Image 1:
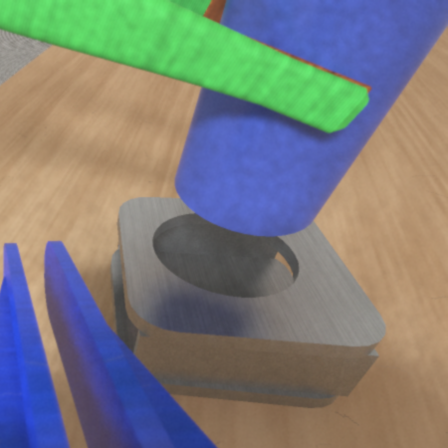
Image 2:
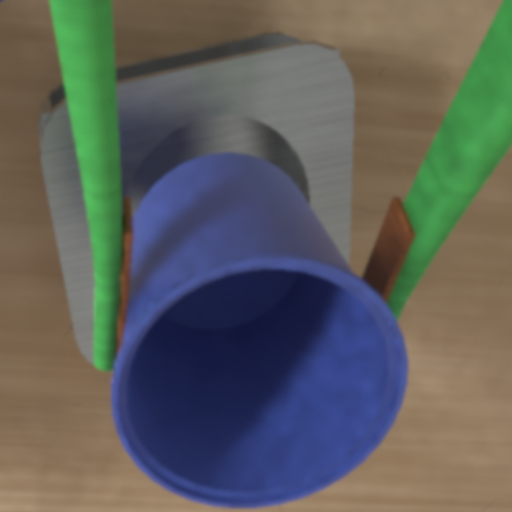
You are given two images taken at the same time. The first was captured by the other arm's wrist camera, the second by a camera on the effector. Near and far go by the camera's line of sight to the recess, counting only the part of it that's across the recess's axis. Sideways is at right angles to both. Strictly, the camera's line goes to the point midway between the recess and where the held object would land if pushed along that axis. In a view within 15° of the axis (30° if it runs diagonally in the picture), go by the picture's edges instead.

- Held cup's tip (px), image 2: [217, 248]

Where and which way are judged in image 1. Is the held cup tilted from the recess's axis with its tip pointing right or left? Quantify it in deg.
5° left

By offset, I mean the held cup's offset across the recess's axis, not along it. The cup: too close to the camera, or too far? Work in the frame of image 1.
Too close
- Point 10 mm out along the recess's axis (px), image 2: [223, 230]
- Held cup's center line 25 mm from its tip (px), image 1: [276, 120]
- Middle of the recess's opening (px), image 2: [215, 218]

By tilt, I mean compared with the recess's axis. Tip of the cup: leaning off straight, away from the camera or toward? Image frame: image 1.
Away

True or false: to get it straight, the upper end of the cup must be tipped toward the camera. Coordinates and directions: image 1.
False
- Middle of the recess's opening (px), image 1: [222, 250]
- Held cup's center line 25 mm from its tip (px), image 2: [229, 294]
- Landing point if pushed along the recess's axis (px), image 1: [219, 258]
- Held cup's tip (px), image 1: [242, 191]
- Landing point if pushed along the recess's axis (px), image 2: [195, 214]
